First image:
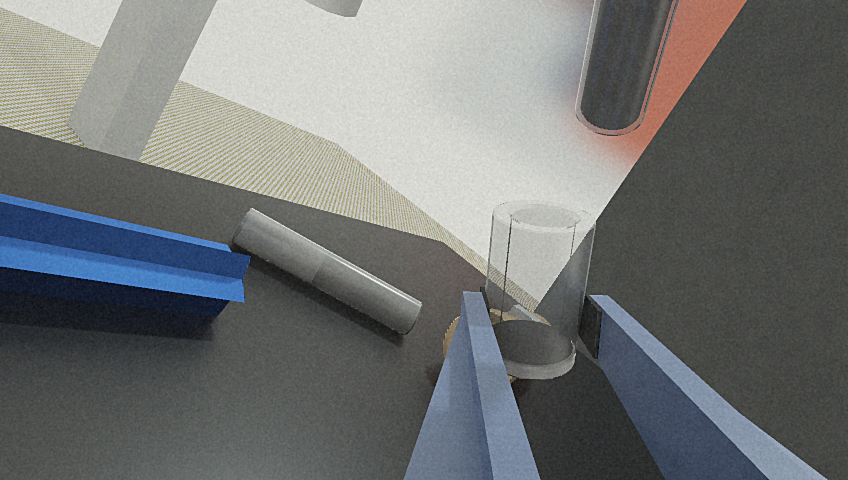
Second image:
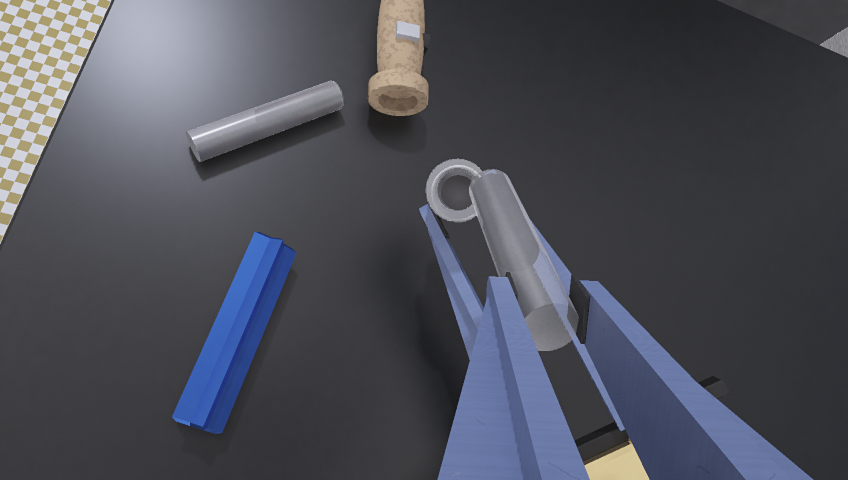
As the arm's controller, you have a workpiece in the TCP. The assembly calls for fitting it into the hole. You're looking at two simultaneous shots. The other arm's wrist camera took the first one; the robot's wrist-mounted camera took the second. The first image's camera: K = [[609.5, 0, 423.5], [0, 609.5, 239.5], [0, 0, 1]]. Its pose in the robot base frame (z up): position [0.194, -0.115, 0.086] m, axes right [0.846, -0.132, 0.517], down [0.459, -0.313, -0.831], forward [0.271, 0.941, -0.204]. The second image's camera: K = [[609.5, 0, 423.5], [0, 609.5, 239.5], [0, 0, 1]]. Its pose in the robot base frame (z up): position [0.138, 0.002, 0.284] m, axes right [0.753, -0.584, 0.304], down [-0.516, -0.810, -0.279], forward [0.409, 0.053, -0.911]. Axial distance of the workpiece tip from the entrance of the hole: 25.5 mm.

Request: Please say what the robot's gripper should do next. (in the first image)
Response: Swing the workpiece's back end 2° to the left and 30° away from the viewer, pivoting on its leading end. Move the workpiece 11.3 mm to the left and 2.4 mm away from the viewer. Then guide it straight in.
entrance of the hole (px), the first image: (543, 215)
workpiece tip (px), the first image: (608, 115)
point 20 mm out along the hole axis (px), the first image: (554, 133)
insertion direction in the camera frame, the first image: [-0.05, 0.93, 0.36]
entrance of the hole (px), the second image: (457, 190)
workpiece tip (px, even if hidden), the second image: (489, 187)
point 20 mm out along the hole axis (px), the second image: (456, 189)
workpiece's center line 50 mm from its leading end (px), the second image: (524, 267)
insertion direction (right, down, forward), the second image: [0.07, -0.05, 1.00]
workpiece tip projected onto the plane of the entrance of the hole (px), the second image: (487, 189)
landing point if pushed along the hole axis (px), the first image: (591, 224)
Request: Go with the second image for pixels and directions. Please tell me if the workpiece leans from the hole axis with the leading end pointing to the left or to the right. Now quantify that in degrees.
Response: left, 9°
